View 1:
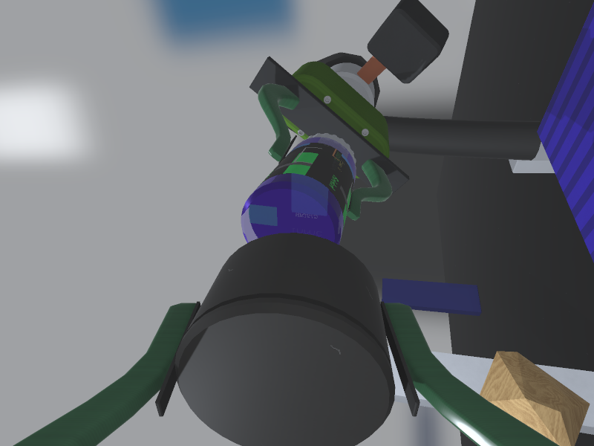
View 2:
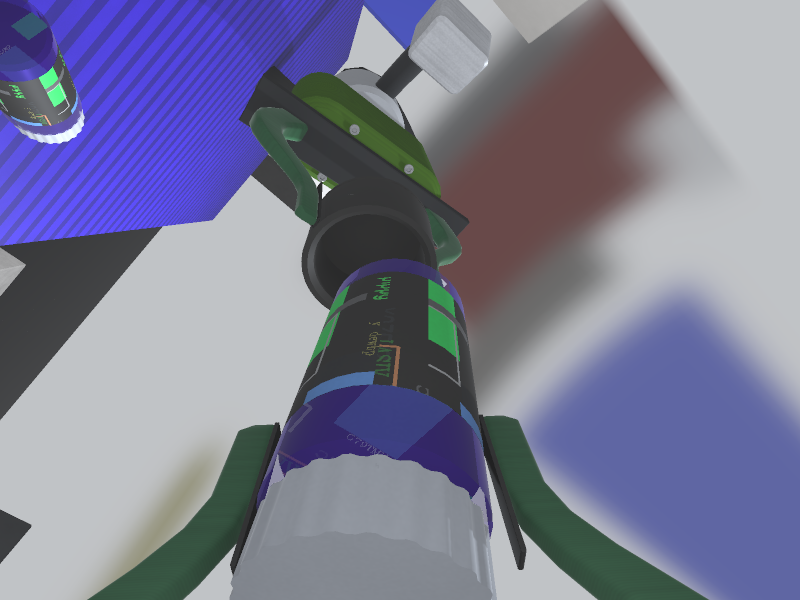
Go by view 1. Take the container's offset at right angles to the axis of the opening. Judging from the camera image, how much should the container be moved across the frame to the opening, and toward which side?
7.9 mm toward the right

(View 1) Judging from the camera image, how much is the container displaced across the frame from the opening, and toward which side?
7.9 mm toward the left

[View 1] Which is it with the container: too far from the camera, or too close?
Too close to the camera, 6.2 mm.

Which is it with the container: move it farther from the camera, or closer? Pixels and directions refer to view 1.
Move it farther from the camera, 6.2 mm.

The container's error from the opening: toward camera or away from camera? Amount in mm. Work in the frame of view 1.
Toward camera, 6.2 mm.

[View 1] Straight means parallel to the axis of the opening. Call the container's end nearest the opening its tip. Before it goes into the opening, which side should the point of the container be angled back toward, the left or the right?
It should be angled back toward the right.

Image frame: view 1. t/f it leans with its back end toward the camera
true
